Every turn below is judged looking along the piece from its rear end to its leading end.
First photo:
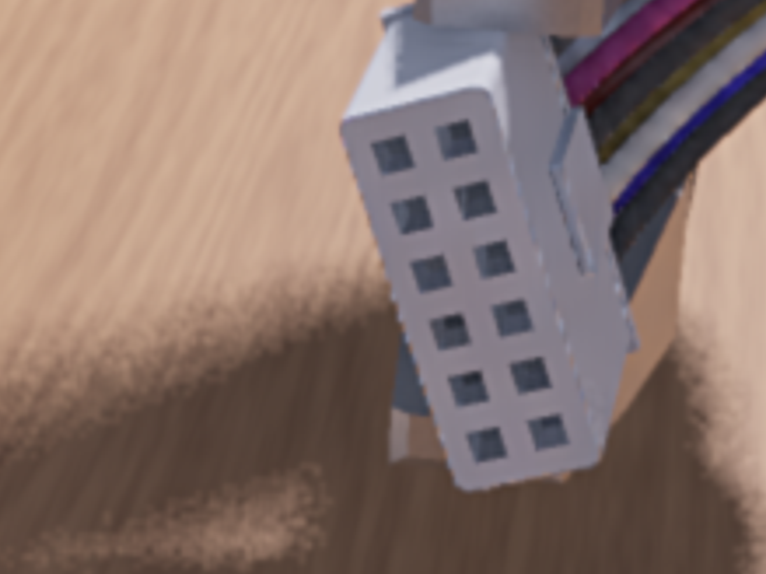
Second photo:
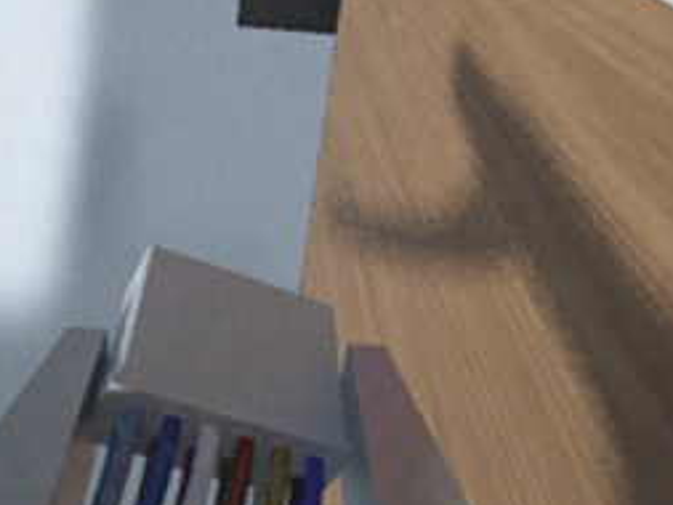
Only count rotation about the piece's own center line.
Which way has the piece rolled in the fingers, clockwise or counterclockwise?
clockwise
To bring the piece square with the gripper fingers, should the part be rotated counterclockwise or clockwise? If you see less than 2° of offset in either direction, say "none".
counterclockwise
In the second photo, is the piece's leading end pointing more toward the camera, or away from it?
away
